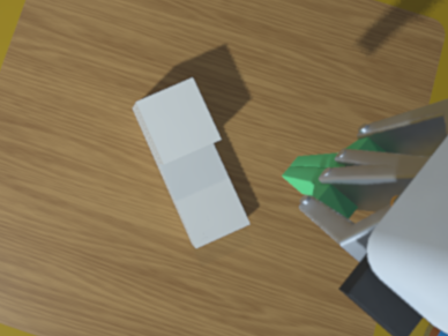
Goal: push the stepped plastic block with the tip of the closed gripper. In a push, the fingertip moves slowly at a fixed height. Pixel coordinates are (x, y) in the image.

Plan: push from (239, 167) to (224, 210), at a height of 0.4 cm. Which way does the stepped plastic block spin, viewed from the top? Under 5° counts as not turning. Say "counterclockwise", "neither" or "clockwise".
clockwise
